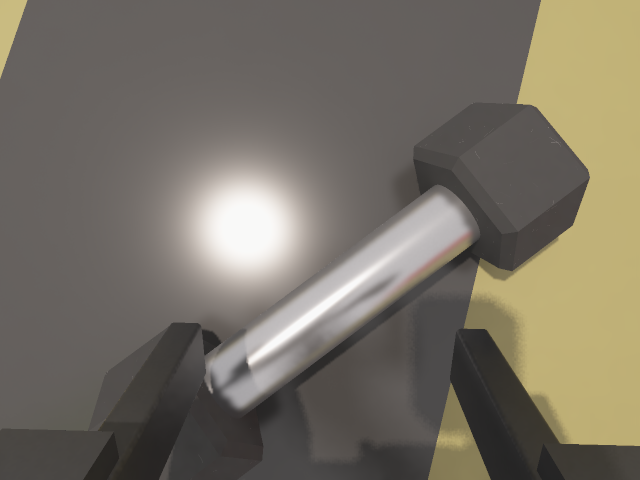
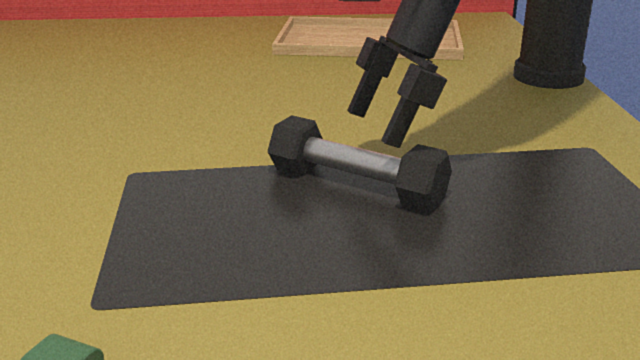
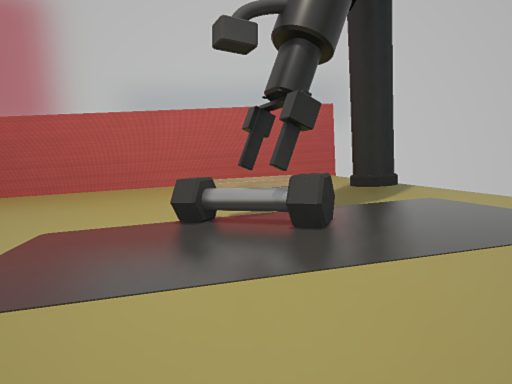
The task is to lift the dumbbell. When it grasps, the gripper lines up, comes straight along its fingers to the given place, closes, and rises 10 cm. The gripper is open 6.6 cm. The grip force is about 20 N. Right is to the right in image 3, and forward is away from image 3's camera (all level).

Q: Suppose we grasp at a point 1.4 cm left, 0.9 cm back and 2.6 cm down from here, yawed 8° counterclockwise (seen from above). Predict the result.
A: A finger hits the dumbbell on the way in.
